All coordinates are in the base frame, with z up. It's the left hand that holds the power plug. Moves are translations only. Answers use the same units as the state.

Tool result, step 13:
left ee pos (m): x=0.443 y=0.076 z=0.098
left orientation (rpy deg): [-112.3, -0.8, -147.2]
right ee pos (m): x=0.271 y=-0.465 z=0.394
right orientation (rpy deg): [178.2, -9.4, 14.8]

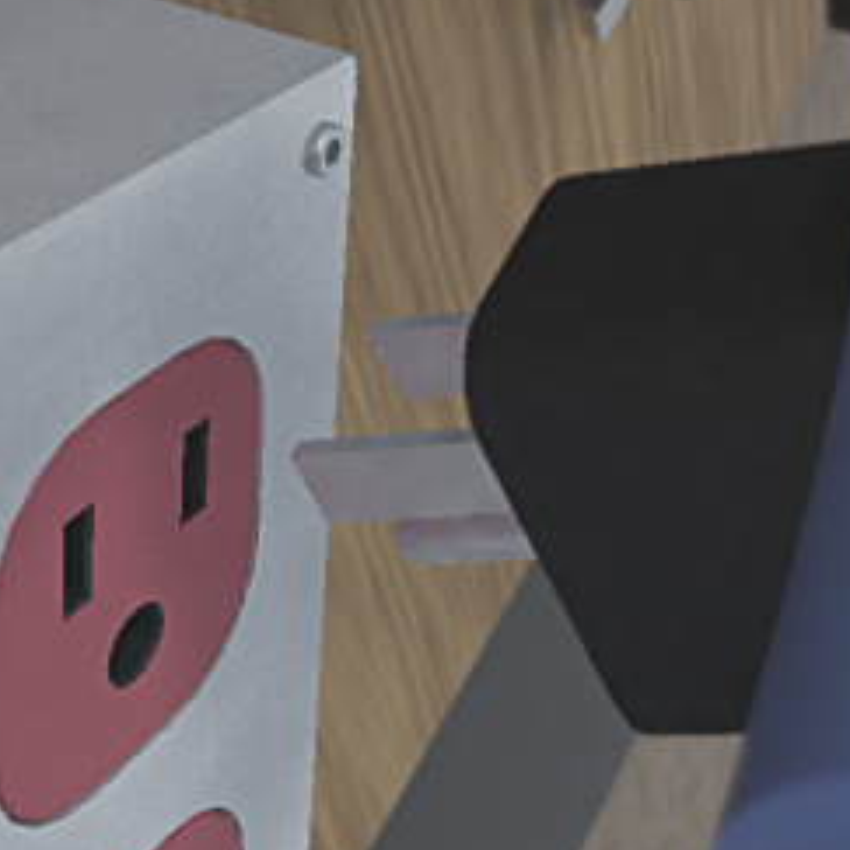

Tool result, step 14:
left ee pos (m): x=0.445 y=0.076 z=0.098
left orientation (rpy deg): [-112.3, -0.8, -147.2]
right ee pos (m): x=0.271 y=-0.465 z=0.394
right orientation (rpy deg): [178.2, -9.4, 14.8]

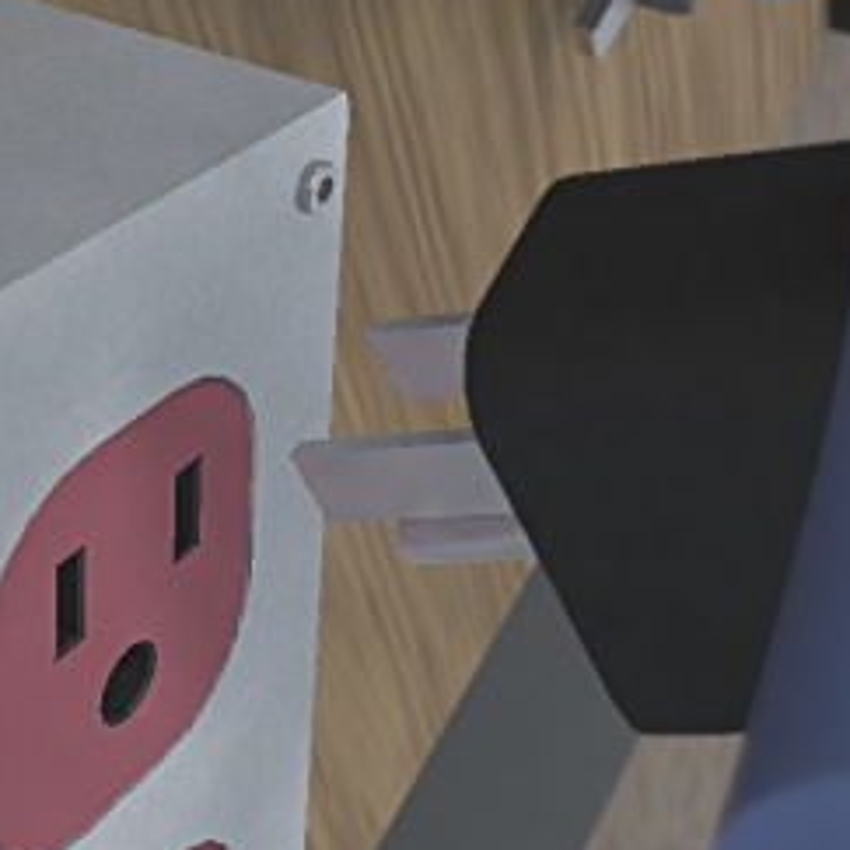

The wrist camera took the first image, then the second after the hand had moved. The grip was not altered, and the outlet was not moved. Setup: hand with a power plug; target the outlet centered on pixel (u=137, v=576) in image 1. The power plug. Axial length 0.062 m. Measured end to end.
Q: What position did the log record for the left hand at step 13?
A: x=0.443 y=0.076 z=0.098
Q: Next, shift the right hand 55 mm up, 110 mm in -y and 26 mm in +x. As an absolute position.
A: x=0.297 y=-0.575 z=0.449
